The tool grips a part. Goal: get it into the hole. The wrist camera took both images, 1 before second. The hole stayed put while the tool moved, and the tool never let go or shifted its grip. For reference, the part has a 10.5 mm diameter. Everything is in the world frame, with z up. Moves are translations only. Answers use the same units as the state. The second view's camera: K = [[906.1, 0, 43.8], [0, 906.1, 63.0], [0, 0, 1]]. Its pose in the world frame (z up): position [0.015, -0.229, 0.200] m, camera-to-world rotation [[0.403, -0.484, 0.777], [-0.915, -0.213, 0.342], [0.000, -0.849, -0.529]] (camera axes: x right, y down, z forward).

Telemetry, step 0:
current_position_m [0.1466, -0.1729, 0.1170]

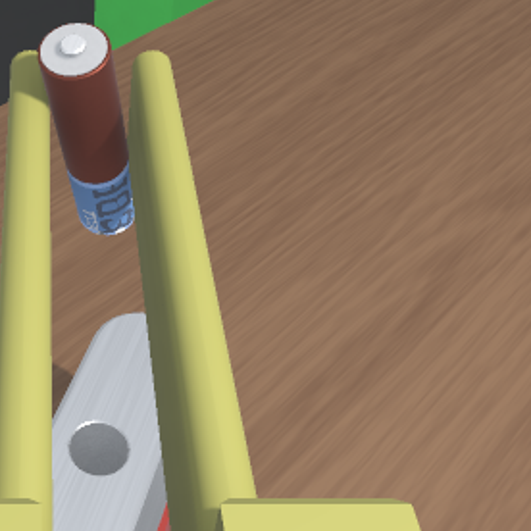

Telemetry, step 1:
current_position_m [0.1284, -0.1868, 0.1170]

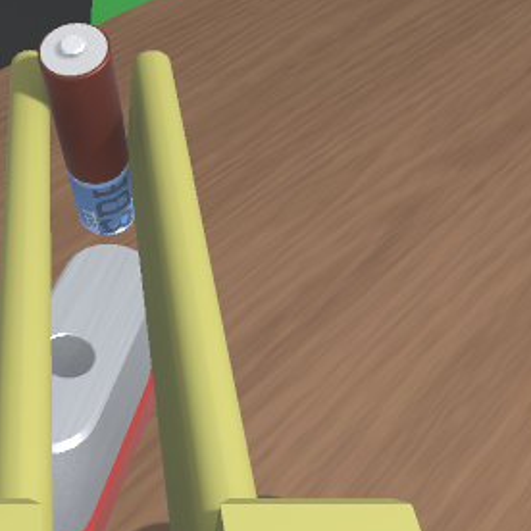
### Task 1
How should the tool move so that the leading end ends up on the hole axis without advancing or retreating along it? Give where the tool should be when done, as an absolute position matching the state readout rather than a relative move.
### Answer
[0.1348, -0.1773, 0.1170]
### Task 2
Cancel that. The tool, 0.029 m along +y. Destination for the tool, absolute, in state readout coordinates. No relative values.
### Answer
[0.1284, -0.1578, 0.1170]
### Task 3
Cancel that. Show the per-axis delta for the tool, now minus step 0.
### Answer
[-0.0182, -0.0139, 0.0000]
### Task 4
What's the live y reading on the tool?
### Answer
-0.1868 m
